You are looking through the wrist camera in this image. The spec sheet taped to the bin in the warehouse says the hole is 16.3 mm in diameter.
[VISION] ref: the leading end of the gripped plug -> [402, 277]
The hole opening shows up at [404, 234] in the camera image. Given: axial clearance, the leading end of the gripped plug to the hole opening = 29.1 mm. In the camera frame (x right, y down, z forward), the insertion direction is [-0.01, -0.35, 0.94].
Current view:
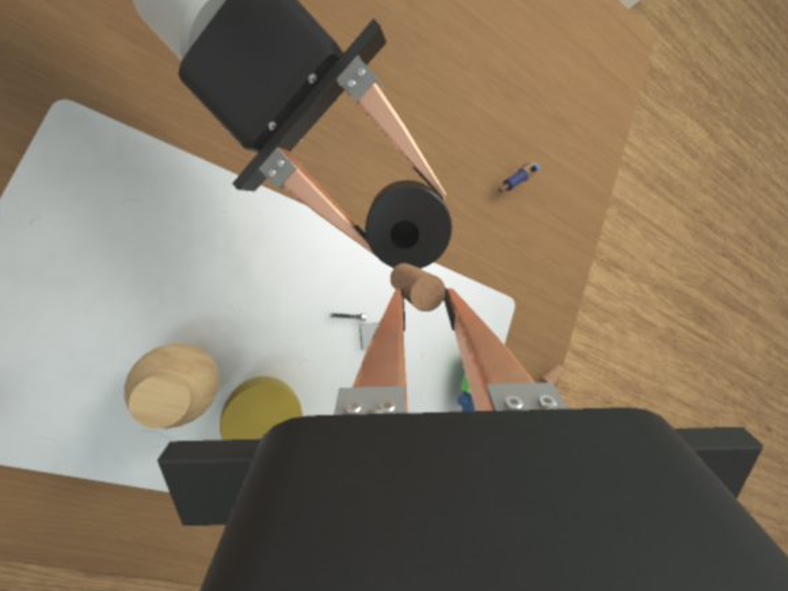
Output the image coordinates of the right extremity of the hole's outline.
[419, 233]
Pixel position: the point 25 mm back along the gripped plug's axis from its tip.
[424, 290]
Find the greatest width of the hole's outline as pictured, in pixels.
29 px
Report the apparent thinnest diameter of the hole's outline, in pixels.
28 px
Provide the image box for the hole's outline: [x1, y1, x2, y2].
[390, 220, 419, 248]
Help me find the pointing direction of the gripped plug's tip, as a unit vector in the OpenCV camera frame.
[-0.36, -0.25, 0.90]
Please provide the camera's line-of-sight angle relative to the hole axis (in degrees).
13°
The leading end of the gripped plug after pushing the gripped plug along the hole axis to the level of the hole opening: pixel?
[401, 260]
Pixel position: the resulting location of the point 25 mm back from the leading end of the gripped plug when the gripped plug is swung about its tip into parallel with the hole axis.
[404, 296]
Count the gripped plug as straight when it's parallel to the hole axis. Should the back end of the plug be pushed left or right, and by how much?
Left, 21°
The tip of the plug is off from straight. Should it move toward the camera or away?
toward
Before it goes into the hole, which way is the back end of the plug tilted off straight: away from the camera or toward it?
The back end is tilted 3° toward the camera.
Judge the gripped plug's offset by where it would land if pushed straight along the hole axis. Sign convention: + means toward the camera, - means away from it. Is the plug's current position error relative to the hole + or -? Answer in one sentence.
The error is -.
